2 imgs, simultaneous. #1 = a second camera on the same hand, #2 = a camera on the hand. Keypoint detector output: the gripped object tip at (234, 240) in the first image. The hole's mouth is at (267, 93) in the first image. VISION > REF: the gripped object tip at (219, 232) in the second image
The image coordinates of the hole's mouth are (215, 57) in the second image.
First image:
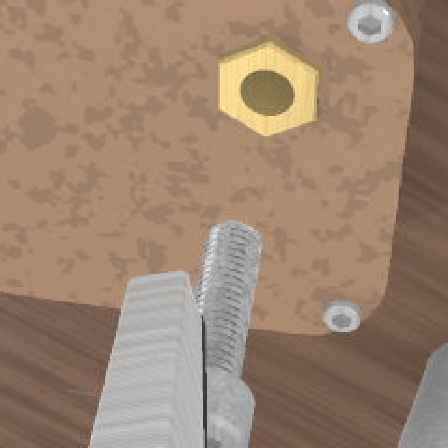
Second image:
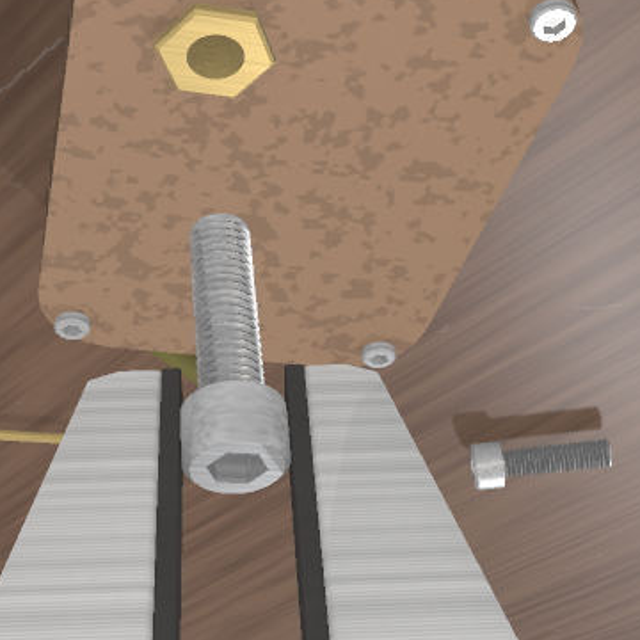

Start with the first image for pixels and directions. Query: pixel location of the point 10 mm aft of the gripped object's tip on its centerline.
(221, 309)
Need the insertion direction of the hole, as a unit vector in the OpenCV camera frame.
[0.19, -0.68, 0.71]
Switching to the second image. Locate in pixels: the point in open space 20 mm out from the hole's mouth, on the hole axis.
(218, 189)
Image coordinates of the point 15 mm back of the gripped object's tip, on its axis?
(228, 353)
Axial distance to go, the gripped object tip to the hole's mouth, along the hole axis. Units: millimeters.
26.7 mm
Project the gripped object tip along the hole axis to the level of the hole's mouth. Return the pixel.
(215, 49)
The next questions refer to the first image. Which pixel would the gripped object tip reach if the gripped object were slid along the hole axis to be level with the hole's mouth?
(276, 92)
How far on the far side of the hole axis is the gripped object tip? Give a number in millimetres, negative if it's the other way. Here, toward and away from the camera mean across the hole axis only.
-0.5
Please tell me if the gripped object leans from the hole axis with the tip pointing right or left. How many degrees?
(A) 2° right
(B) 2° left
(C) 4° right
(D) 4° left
D
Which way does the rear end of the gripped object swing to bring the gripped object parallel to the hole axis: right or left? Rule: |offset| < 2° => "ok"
left
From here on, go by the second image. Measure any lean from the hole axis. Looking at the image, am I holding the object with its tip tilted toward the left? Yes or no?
Yes
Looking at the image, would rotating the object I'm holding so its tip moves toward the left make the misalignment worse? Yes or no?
Yes
